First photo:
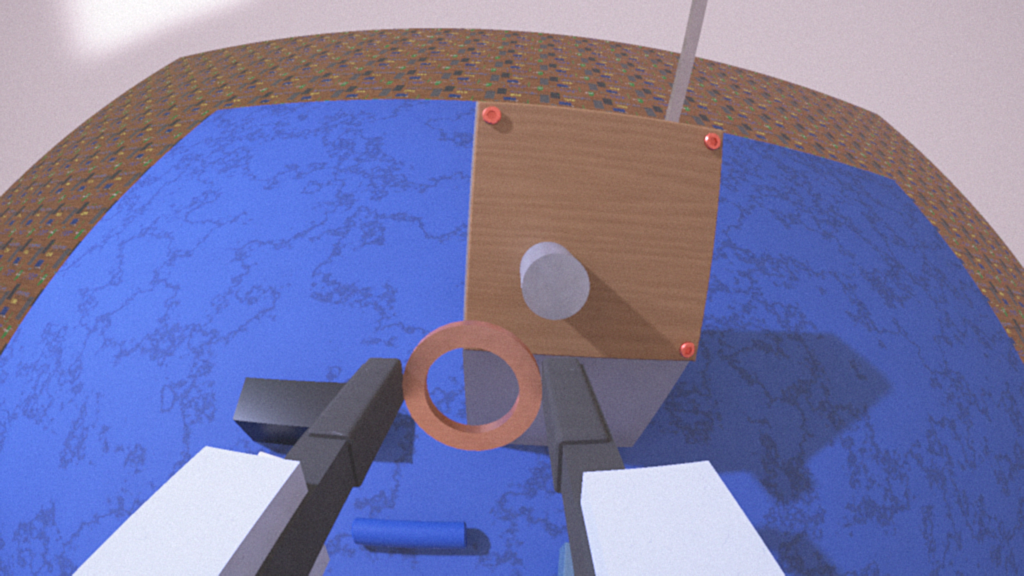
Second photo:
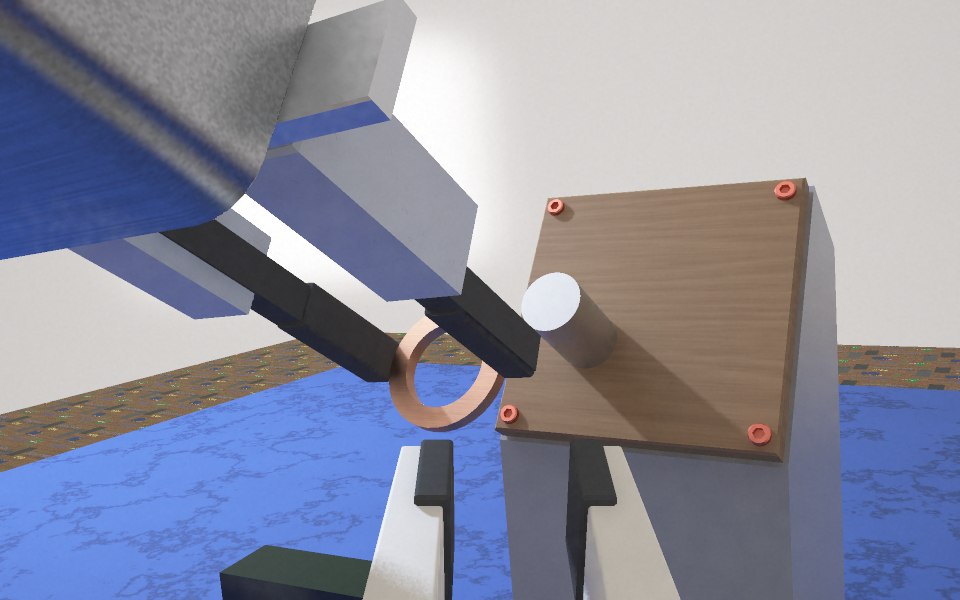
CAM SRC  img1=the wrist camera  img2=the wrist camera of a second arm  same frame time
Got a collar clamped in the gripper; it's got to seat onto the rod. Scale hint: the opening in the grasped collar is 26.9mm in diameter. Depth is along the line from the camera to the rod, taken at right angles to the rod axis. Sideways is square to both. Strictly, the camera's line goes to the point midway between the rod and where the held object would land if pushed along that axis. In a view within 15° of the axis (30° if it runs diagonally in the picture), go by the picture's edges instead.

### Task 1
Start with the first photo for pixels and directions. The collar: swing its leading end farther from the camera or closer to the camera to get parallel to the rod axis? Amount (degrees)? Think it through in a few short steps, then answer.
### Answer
If it were straight, the collar would be seen about 25° from end-on
It's seen about 26° from end-on
Its tail end leans 26 - 25 = 1° farther from the camera, so its leading end points closer to the camera
Answer: farther, 1°

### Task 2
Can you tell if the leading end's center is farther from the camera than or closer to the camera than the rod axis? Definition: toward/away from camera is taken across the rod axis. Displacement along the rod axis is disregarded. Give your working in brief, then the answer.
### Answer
The first photo: leading end at [472, 385], rod at [555, 287]
The second photo: leading end at [451, 370], rod at [550, 301]
Let g be the gap along the axis, d the offset away from the first photo's camera, and s the offset to the right in the first photo
s ≈ -24.7 mm
In the first photo it looks 15.6 mm out along the axis: 0.23 g + 0.88 d + 0.41 s = 15.6
In the second photo it looks 5.9 mm out along the axis: 0.6 g - 0.56 d - 0.57 s = 5.9
Solving: g = 11.0 mm, d = 26.4 mm
Answer: farther

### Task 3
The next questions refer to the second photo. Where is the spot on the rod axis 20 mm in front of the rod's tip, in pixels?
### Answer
[521, 271]

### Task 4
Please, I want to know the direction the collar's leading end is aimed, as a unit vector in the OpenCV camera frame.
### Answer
[0.49, 0.43, 0.76]

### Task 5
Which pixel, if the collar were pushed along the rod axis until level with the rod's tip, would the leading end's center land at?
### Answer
[469, 382]

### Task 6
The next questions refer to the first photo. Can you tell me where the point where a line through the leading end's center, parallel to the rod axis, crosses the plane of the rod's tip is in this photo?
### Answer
[475, 370]

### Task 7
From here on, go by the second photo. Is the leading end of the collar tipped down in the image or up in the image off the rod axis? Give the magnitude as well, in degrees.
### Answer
0°
